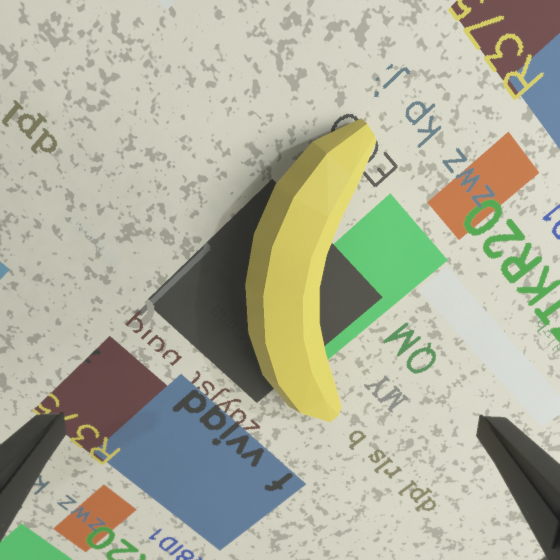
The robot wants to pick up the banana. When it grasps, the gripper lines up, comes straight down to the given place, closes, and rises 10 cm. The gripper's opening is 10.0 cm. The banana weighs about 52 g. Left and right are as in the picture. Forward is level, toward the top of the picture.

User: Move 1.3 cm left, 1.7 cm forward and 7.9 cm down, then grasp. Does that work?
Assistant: Yes
